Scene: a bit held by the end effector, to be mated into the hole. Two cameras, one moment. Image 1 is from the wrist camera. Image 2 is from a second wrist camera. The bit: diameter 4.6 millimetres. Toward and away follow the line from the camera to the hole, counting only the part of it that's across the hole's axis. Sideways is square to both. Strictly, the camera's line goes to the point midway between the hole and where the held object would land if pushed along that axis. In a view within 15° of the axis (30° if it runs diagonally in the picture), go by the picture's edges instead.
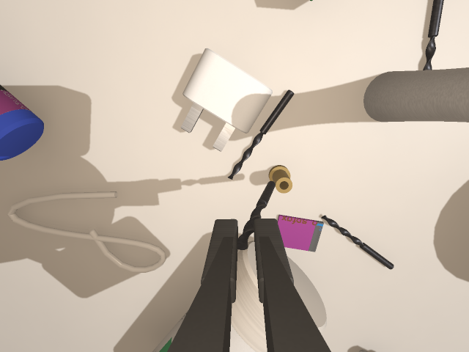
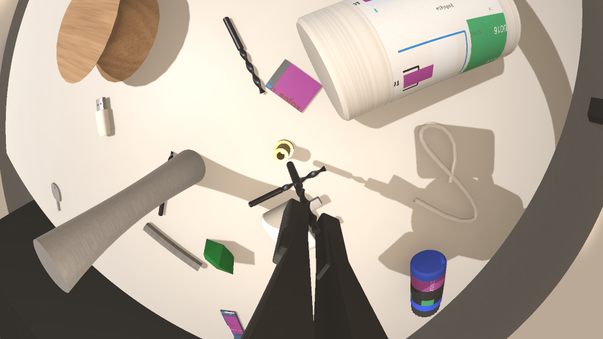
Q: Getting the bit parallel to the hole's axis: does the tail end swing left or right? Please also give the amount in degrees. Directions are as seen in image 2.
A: 15.0° left
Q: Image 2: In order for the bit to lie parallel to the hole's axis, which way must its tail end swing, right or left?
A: Left
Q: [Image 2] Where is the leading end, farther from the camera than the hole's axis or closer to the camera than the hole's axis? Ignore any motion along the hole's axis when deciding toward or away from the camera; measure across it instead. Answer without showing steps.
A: Farther
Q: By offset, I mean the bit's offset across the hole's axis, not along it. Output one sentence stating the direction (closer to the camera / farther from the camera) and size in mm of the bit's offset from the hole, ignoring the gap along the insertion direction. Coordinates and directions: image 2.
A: The bit is 2.1 mm farther from the camera.
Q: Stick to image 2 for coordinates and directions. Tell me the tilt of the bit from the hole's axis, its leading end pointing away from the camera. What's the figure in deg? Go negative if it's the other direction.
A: -1.2
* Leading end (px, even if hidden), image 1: [271, 184]
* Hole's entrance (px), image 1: [284, 185]
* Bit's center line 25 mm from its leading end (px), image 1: [263, 200]
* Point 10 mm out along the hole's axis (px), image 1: [286, 191]
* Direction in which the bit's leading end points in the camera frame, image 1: [0.29, -0.28, 0.91]
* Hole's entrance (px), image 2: [280, 155]
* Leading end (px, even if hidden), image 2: [289, 164]
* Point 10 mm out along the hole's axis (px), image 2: [278, 159]
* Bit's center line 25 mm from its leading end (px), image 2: [297, 182]
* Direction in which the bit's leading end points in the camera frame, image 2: [-0.20, -0.40, 0.90]
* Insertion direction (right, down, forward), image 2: [0.03, -0.29, 0.96]
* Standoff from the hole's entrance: 2.6 mm
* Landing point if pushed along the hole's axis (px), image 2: [290, 163]
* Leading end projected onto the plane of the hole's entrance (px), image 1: [271, 183]
